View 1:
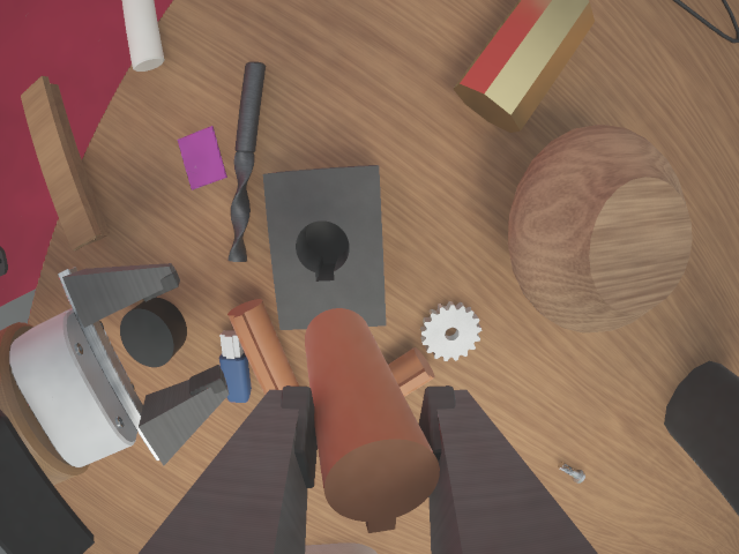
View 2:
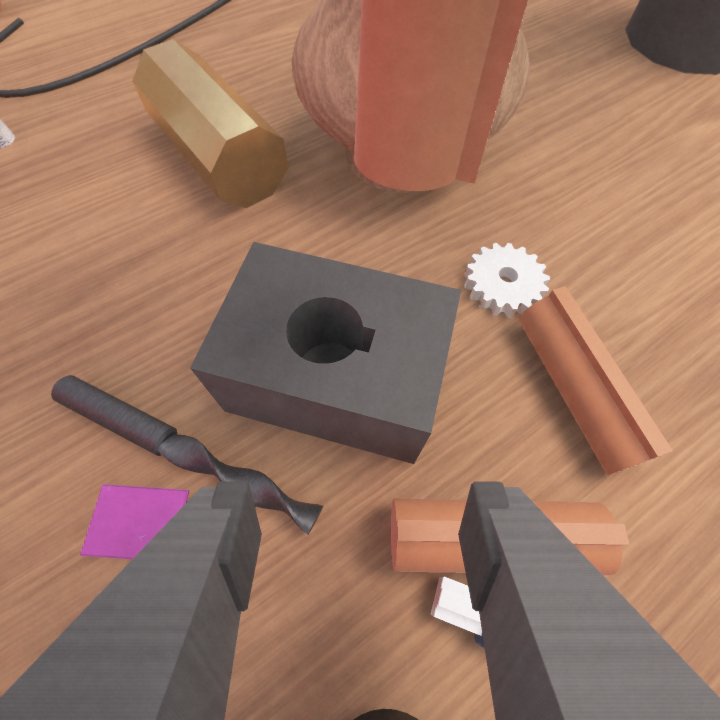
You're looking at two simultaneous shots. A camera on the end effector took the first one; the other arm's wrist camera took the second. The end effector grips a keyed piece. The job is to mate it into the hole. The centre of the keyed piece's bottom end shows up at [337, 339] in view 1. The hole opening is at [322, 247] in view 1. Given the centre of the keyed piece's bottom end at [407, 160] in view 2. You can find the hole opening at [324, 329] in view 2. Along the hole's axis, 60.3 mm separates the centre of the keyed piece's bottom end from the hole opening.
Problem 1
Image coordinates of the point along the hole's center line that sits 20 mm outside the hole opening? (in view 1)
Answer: [317, 258]
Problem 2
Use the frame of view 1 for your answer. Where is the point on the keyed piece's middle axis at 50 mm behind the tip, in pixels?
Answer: [365, 429]
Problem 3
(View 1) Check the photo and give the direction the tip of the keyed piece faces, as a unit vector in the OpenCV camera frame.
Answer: [-0.19, -0.26, 0.95]
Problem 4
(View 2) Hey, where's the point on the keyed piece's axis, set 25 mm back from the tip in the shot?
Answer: [430, 9]
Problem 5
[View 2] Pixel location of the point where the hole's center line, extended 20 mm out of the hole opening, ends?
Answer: [320, 293]
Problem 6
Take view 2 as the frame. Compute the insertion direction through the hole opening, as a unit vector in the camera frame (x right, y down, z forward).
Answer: [-0.01, 0.44, 0.90]
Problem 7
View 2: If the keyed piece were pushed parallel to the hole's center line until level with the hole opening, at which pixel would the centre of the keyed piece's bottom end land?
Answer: [386, 317]
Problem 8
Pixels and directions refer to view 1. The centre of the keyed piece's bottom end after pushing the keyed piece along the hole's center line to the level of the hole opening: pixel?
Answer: [346, 284]
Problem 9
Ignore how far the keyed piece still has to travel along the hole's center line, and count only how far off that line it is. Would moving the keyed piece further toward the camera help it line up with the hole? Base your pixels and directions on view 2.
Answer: Yes
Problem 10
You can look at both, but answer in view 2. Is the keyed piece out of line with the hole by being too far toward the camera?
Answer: No
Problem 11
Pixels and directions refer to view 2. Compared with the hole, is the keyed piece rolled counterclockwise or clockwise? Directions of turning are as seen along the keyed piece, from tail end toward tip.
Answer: clockwise
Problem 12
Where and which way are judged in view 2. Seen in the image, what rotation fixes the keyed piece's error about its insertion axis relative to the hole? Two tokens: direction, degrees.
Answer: anticlockwise 3
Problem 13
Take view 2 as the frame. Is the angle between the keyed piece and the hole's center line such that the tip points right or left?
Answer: left
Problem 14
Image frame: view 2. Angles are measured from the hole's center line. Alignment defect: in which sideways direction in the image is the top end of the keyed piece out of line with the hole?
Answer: Right
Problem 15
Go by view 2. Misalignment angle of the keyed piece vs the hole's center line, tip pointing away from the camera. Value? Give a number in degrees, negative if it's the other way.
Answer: -11
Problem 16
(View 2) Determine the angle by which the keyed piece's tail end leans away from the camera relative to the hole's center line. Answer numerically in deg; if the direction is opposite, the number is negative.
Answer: 11
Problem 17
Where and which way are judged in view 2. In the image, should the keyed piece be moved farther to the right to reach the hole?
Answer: No
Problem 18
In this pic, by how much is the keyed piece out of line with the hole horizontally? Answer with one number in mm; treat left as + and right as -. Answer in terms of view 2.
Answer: -20 mm
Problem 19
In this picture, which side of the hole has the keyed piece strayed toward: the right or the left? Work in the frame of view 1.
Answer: It has strayed toward the right.
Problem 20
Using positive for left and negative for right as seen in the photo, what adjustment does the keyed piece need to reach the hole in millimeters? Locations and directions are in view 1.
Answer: +16 mm
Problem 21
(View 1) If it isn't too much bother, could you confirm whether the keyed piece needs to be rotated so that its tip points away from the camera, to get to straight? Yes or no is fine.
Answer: No
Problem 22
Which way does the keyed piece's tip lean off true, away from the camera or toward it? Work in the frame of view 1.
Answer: Away
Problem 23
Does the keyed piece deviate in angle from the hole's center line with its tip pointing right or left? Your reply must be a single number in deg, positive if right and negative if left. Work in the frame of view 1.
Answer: -10
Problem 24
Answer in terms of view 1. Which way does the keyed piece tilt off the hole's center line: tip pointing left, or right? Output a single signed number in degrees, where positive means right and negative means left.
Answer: -10
